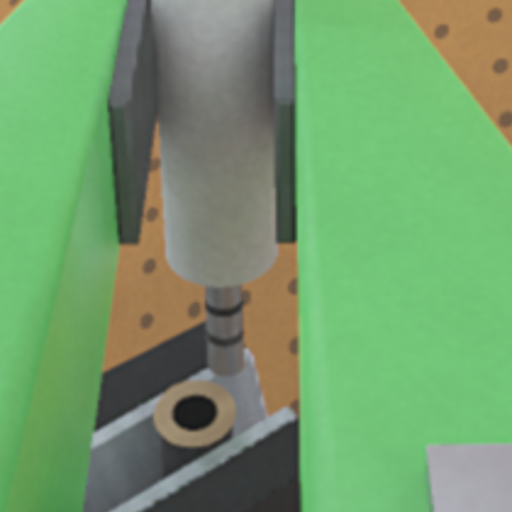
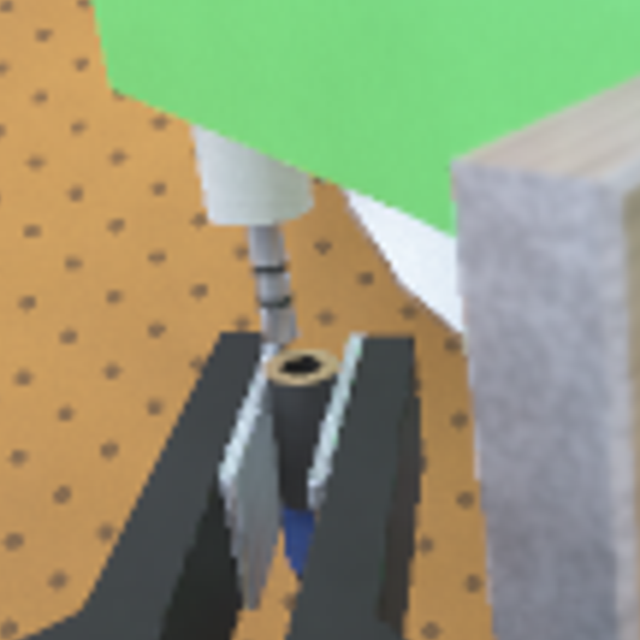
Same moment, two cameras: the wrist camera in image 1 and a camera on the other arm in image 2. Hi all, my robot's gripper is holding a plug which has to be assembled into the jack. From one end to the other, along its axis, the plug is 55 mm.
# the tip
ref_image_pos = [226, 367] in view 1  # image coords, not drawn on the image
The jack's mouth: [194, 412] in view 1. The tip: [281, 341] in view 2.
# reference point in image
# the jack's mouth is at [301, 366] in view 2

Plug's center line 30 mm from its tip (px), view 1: [216, 98]
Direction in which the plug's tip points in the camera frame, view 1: [0.00, 0.89, 0.45]
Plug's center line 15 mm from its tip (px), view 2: [259, 199]
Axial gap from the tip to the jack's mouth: 0.2 mm
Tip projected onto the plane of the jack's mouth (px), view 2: [281, 343]
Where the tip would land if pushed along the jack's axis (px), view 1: [226, 369]
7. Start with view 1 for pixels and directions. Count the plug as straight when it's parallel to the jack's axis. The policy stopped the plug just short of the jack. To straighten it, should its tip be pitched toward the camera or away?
Its tip should be pitched away from the camera.
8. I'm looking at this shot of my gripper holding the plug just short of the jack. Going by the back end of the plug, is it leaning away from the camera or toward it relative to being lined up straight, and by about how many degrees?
Away from the camera, 5°
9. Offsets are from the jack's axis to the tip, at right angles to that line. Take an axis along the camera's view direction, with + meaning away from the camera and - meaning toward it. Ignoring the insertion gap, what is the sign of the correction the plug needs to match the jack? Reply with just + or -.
-
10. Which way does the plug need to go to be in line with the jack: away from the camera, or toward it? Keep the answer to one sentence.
It needs to go toward the camera.
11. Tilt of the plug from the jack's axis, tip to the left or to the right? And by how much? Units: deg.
Left, 1°
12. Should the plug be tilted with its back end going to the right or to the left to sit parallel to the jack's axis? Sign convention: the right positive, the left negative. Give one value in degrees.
-1
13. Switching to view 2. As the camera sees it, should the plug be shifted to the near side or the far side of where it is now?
the near side
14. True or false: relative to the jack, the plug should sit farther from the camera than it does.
False
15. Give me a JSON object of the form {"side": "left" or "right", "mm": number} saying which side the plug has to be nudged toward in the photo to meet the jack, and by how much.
{"side": "right", "mm": 1.7}
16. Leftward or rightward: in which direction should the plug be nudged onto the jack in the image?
Rightward
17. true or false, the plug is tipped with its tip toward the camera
true
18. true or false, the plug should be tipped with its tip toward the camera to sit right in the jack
false
